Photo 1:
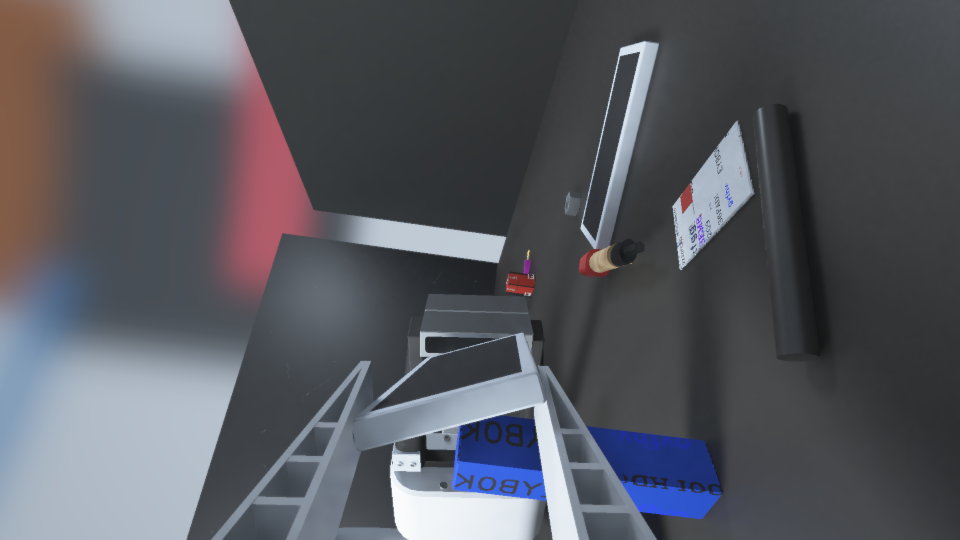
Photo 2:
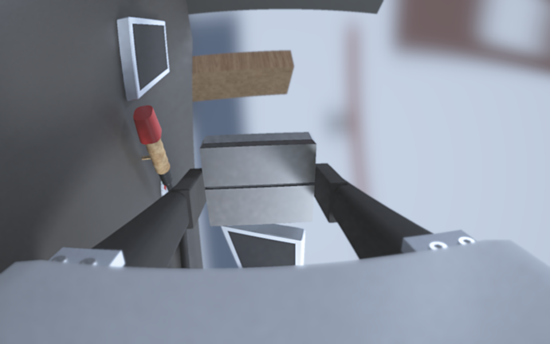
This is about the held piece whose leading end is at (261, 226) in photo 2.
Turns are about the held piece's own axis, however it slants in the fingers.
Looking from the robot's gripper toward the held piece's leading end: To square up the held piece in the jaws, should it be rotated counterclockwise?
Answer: no

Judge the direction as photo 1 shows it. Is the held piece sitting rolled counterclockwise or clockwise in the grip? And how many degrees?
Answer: counterclockwise, 17.0°

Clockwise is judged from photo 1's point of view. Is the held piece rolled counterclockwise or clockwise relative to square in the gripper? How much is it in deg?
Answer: counterclockwise, 17.0°
